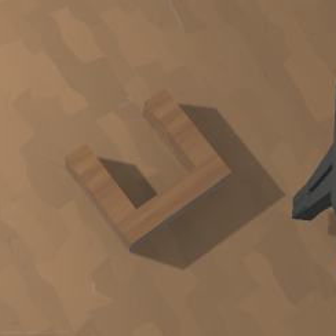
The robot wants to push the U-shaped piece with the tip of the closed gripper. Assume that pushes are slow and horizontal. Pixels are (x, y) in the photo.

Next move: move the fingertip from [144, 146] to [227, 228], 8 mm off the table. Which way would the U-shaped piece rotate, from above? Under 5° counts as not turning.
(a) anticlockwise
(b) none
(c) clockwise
c
